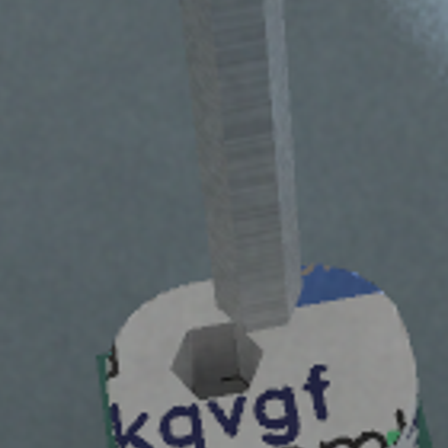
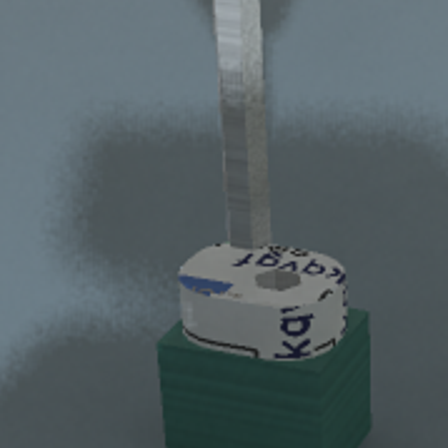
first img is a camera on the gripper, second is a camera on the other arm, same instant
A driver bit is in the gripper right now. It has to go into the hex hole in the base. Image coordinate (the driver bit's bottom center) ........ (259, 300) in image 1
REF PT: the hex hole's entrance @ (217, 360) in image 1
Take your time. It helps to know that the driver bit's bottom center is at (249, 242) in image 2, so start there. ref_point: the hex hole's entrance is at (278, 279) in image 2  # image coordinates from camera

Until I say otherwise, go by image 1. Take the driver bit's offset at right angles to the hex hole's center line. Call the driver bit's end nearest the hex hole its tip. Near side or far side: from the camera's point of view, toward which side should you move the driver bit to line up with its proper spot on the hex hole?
Near side
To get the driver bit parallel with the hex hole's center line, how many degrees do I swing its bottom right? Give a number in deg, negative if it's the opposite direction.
0.0
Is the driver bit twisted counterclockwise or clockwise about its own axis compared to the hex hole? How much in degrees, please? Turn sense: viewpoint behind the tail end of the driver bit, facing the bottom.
Counterclockwise, 1.3°
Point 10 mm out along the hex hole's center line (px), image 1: (209, 295)
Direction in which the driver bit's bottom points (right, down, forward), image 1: [0.06, 0.76, 0.65]
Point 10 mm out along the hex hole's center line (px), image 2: (275, 226)
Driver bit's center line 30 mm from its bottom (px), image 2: (239, 71)
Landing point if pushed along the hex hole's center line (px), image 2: (251, 277)
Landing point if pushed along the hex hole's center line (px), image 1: (263, 342)
